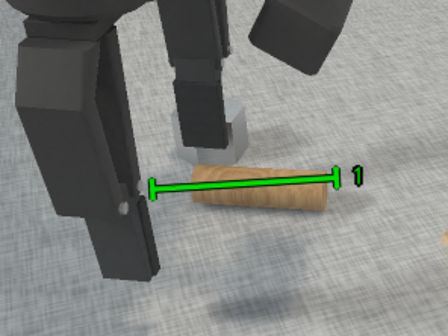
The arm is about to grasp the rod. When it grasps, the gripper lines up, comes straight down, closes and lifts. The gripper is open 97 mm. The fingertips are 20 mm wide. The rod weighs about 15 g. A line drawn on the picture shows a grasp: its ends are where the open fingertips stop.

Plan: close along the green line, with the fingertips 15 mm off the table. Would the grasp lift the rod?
Yes
